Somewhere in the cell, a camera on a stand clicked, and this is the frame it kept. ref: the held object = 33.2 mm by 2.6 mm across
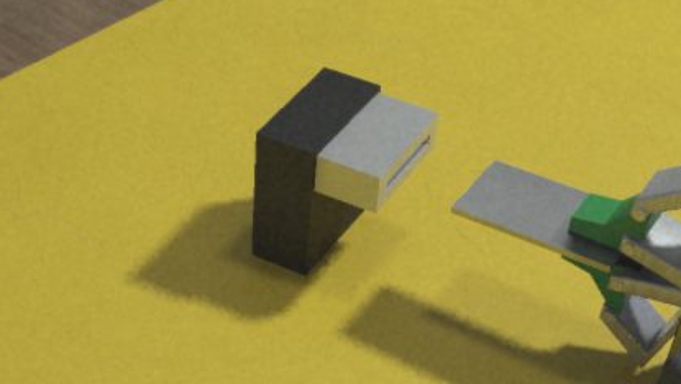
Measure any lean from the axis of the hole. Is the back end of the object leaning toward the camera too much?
Yes
